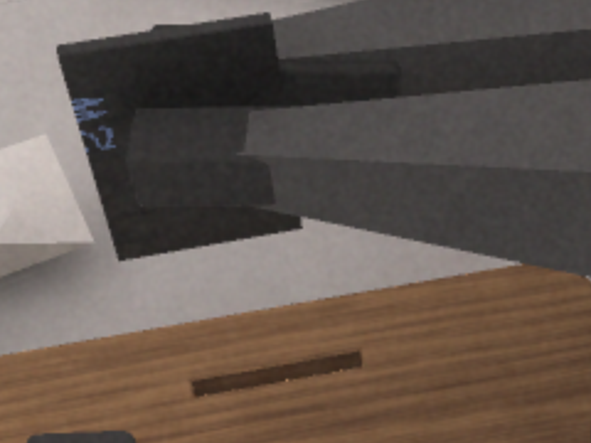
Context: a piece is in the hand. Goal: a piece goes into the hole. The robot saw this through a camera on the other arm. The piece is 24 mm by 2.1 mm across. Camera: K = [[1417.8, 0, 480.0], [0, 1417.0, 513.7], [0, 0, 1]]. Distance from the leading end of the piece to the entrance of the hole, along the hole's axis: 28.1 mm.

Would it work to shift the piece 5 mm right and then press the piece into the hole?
Yes. It's already straight, so go ahead.

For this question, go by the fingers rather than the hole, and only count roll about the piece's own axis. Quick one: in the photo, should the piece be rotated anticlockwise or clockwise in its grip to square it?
It should be rotated clockwise in its grip.

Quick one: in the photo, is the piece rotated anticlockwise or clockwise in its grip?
It's rotated anticlockwise in its grip.

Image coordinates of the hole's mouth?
(277, 372)

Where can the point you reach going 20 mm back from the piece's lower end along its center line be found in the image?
(183, 118)

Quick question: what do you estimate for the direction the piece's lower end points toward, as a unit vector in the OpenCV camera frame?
[0.00, 0.57, 0.82]

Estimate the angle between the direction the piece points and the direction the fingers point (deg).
90

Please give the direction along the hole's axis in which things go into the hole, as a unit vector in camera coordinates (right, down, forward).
[0.00, 0.57, 0.82]

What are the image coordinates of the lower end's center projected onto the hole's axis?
(251, 232)

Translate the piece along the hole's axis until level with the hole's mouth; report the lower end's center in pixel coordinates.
(241, 379)
